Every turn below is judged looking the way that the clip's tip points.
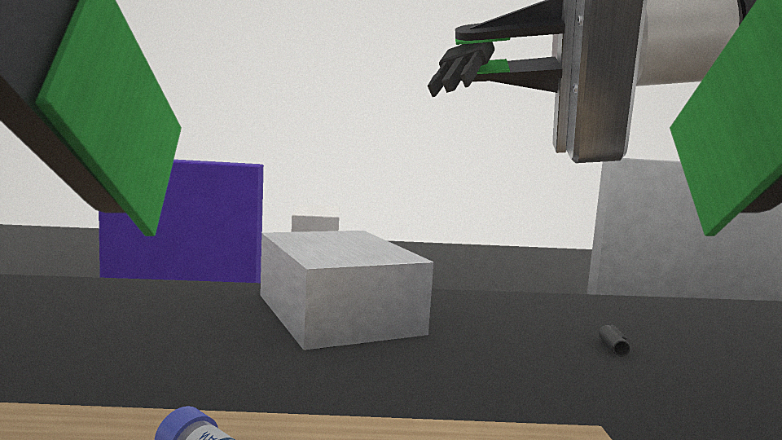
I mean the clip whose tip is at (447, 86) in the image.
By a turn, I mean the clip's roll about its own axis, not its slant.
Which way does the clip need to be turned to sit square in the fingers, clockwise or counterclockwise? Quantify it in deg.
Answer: counterclockwise, 18.0 deg

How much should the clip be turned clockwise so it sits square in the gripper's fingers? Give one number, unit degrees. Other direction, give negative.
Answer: -18.0
